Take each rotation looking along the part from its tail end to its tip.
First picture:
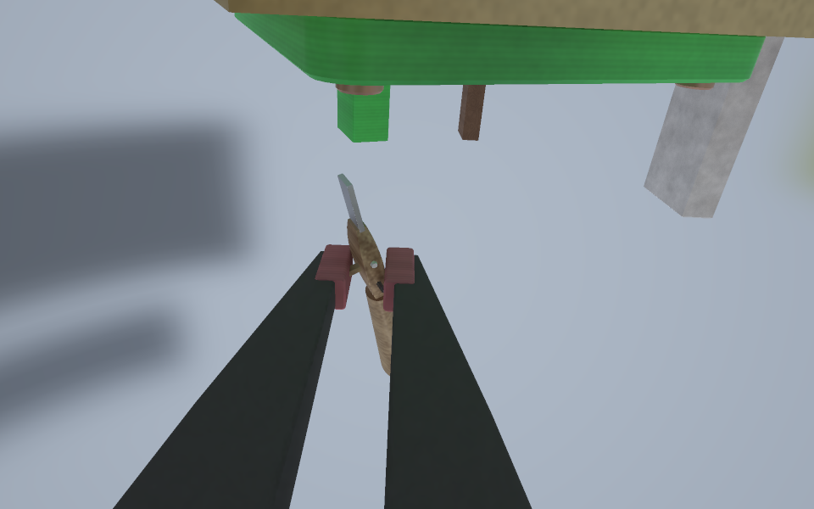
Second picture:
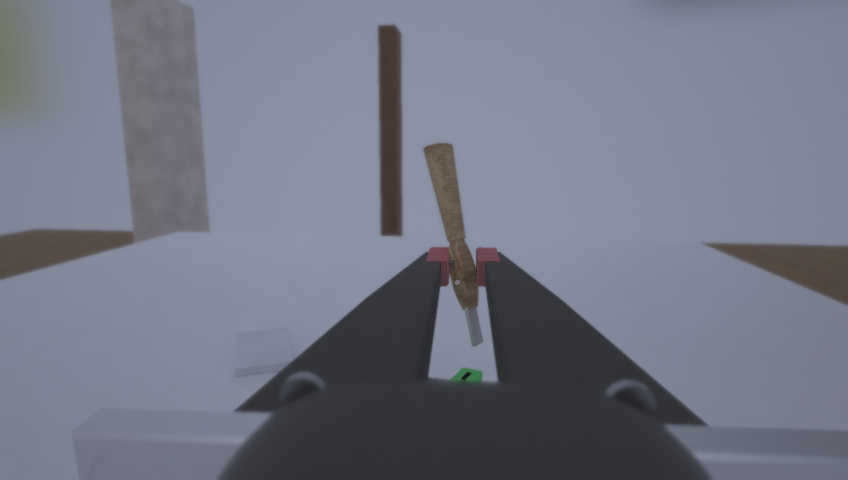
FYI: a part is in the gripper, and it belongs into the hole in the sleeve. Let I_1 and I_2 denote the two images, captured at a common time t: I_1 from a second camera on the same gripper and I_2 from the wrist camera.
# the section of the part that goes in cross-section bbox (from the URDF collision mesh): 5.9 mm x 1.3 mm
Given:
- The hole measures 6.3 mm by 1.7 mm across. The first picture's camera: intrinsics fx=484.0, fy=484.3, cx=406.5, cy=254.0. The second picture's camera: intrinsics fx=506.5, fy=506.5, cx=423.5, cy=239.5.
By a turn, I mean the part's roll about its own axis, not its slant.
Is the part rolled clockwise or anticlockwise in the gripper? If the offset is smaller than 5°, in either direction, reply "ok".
Clockwise
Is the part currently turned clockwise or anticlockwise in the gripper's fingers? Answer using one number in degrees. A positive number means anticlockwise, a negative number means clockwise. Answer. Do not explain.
-28
